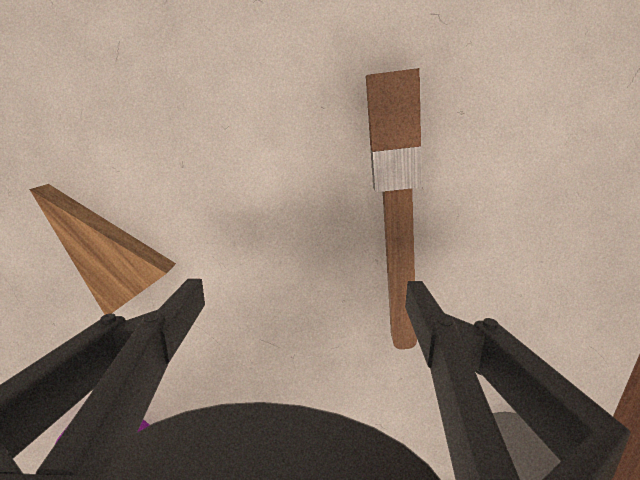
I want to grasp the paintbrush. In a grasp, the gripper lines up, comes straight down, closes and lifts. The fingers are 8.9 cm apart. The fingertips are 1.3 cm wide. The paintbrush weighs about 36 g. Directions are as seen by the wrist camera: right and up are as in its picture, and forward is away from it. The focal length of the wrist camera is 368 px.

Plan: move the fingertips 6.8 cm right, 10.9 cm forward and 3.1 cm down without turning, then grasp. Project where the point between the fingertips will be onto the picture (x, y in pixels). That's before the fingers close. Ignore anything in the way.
(403, 314)

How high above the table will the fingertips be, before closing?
1.5 cm

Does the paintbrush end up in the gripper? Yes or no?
No
